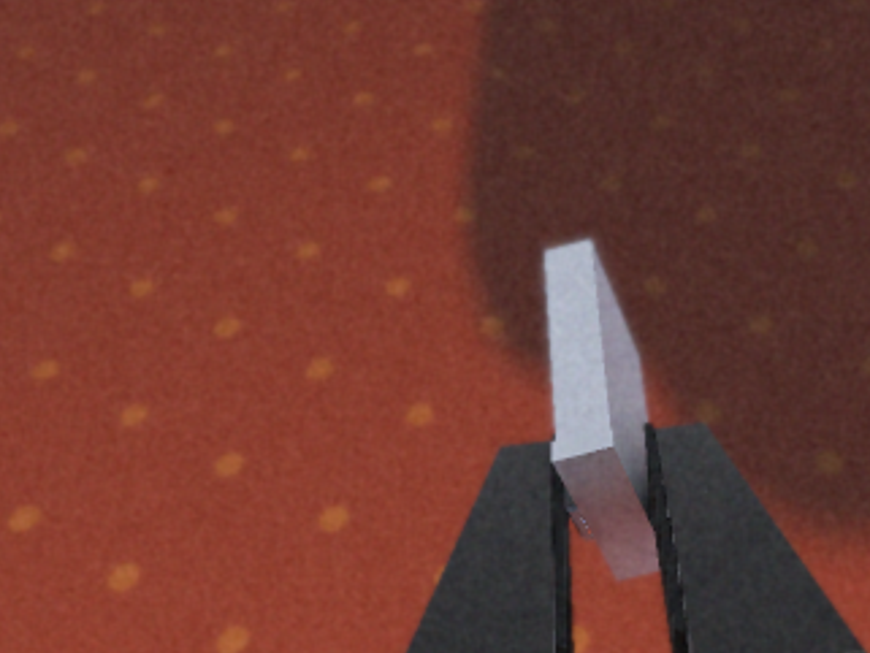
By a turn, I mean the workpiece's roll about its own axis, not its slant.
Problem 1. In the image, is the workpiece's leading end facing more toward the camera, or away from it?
Away
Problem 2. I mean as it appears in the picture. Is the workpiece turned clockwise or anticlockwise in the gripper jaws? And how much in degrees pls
Anticlockwise, 12°
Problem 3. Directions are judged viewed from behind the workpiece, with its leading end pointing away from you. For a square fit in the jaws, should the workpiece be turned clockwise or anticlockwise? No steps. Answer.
Clockwise
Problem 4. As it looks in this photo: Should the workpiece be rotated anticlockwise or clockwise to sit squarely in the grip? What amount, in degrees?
Clockwise, 12°
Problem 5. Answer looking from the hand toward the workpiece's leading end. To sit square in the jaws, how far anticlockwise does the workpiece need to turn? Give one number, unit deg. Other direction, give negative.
-12
